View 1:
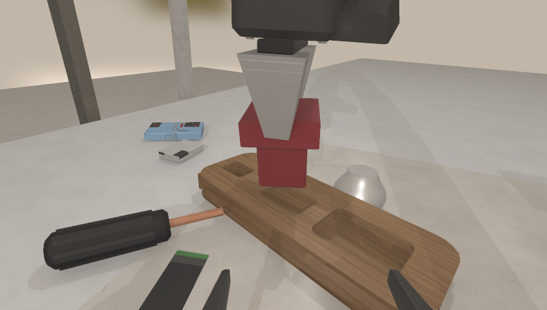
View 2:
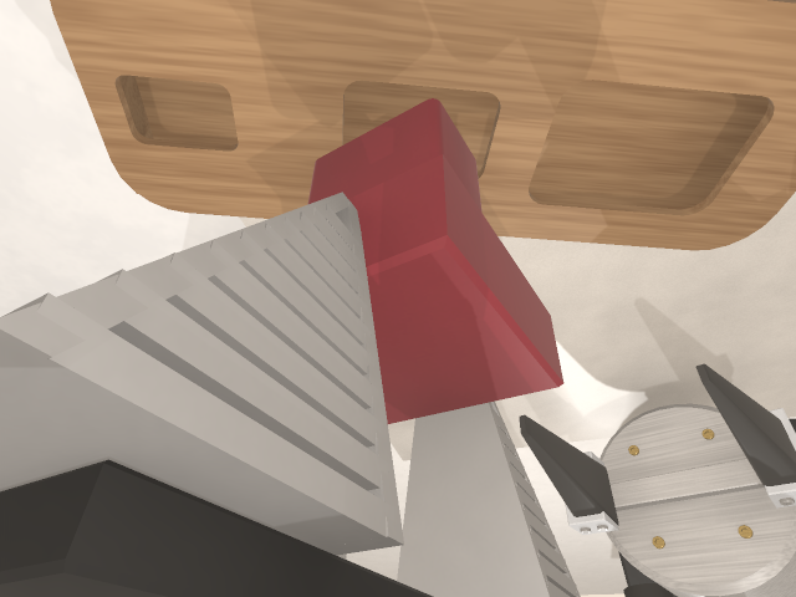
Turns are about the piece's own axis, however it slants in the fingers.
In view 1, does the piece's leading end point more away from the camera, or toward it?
Away
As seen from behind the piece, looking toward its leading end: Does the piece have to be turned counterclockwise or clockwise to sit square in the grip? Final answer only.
Clockwise
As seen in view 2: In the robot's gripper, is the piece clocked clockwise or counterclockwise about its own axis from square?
Counterclockwise
